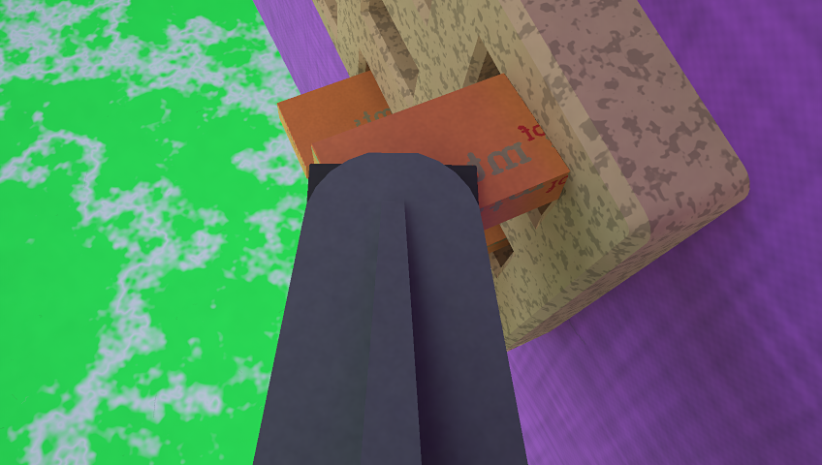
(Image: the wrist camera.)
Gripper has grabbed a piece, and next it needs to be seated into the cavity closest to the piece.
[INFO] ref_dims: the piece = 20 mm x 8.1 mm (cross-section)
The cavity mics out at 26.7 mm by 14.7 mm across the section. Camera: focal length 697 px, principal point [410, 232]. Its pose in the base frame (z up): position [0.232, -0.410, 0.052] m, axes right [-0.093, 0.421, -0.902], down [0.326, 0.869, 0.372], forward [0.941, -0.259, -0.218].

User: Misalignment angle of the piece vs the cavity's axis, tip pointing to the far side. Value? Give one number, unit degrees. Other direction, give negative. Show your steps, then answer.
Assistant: If it were straight, the piece would be seen about 65° from end-on
It's seen about 65° from end-on
Its tail end leans 65 - 65 = 0°
Final answer: 0
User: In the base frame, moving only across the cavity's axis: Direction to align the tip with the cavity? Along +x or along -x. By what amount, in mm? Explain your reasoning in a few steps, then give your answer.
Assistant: Move toward the bottom of the picture ≈ -1.3 mm, along [0.34, 0.94, 0.00]
Move to the far side ≈ 9.3 mm, along [0.94, -0.34, 0.00]
x: -1.3 × 0.34 + 9.3 × 0.94 = 8.3 mm
Final answer: 8.3 mm +x
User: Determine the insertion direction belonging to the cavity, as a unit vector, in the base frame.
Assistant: [0.00, 0.00, -1.00]
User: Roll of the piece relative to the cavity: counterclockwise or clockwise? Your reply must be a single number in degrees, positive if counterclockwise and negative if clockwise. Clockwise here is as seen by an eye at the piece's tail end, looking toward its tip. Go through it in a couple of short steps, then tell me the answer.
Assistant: Across its tip, its midline runs from [501, 88] to [565, 185]
Matched to the cavity, that would run from [502, 83] to [562, 189]
So it's rolled about 9° counterclockwise
Final answer: 9
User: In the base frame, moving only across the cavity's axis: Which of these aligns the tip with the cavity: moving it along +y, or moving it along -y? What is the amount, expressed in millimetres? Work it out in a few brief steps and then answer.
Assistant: Move toward the bottom of the picture ≈ -1.3 mm, along [0.34, 0.94, 0.00]
Move to the far side ≈ 9.3 mm, along [0.94, -0.34, 0.00]
y: -1.3 × 0.94 + 9.3 × -0.34 = -4.4 mm
Final answer: 4.4 mm -y
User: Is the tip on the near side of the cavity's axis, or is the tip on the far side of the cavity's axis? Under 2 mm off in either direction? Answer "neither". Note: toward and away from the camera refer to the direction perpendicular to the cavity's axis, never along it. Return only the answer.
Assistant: near side
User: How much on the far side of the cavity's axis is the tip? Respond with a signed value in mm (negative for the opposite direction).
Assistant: -9.3
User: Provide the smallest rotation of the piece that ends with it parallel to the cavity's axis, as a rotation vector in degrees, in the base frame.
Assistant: [0, 0, 0]
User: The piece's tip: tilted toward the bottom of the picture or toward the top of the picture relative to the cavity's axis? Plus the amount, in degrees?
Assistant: 0°
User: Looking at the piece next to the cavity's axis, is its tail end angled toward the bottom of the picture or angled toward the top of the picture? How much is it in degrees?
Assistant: 0°
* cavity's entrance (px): [508, 135]
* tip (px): [532, 135]
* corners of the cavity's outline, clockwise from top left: [481, 48], [558, 186], [533, 218], [466, 93]
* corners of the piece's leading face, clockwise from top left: [504, 72], [571, 170], [559, 198], [497, 104]
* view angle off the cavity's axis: 67°
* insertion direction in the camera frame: [0.90, -0.37, 0.22]
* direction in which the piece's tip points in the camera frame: [0.90, -0.37, 0.22]
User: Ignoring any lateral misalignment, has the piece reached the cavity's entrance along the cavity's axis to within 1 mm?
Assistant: yes
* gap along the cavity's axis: 0.1 mm
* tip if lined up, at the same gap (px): [507, 136]
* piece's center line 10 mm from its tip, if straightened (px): [475, 157]
